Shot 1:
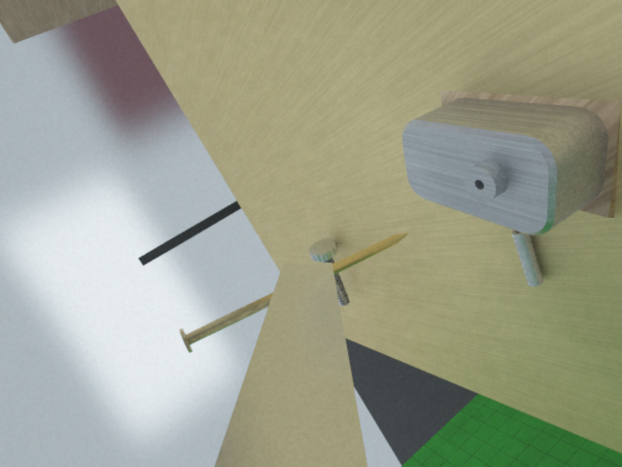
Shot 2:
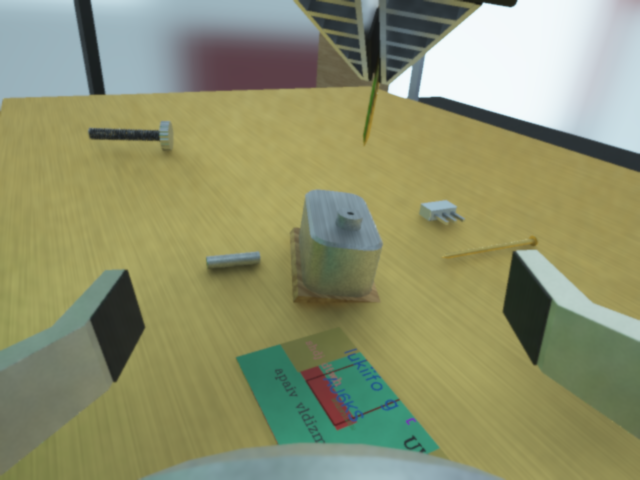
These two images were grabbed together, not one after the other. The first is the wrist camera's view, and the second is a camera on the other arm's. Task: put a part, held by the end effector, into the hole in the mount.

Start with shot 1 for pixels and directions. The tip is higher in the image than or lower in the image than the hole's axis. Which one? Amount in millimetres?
Lower, 1.9 mm
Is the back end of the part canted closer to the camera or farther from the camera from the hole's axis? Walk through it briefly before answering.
If it were straight, the part would be seen about 58° from end-on
It's seen about 63° from end-on
Its back end leans 63 - 58 = 5° farther from the camera, so its tip points closer to the camera
So: Farther
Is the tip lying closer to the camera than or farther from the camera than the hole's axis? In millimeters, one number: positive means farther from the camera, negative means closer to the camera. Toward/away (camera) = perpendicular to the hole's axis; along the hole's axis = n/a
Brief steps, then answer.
Shot 1: tip at [407, 233], hole at [479, 184]
Shot 2: tip at [364, 146], hole at [350, 213]
Let g be the gap along the axis, d the offset away from shot 1's camera, and s the offset downward in shot 1
s ≈ 1.9 mm
In shot 1 it looks 27.8 mm out along the axis: 0.73 g + 0.68 d - 0.01 s = 27.8
In shot 2 it looks -0.3 mm across the axis (right is positive): -0.78 d - 0.63 s = -0.3
Solving: g = 39.2 mm, d = -1.1 mm
So: -1.1
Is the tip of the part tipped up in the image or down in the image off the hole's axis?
Down
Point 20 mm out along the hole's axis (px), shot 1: [442, 206]
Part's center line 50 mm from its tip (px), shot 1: [277, 296]
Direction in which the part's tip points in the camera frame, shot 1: [0.88, -0.39, 0.27]
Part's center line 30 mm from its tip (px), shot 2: [375, 85]
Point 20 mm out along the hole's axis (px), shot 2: [357, 179]
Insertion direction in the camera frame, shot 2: [-0.16, 0.87, 0.46]
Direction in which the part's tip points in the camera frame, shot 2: [-0.15, 0.92, 0.36]
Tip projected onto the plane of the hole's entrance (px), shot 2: [349, 214]
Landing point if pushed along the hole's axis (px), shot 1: [484, 187]
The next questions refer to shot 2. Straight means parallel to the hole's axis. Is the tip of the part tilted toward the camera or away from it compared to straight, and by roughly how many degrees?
Toward the camera, 7°
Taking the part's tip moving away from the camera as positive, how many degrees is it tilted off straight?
-7°
